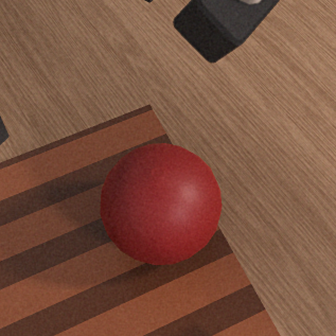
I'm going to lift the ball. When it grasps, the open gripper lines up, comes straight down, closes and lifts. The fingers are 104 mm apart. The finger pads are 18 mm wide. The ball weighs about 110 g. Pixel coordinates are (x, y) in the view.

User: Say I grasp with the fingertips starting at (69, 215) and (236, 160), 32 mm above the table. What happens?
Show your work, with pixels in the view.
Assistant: Way in: clear.
The fingers overlap it by 38 mm from their tips.
Width at the pads: 69 mm
Once gripped, the pads press on it head-on.
Weight: about 110 g
Center of mass: (161, 204), 14 mm horizontally from the middle of where it's gripped
The pads can hold that.
Answer: It's held firmly, and lifts cleanly.
